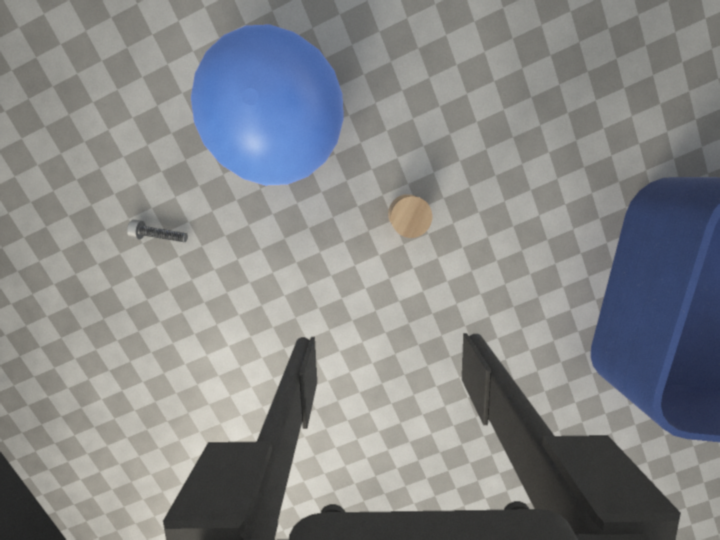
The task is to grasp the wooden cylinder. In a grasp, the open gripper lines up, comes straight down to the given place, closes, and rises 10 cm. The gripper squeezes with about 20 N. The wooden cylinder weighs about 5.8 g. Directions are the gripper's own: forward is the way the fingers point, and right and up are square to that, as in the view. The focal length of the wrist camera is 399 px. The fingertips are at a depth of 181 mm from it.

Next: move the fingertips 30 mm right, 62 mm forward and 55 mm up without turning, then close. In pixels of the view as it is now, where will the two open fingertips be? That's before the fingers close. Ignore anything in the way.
(375, 221) and (491, 218)

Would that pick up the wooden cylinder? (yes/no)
yes
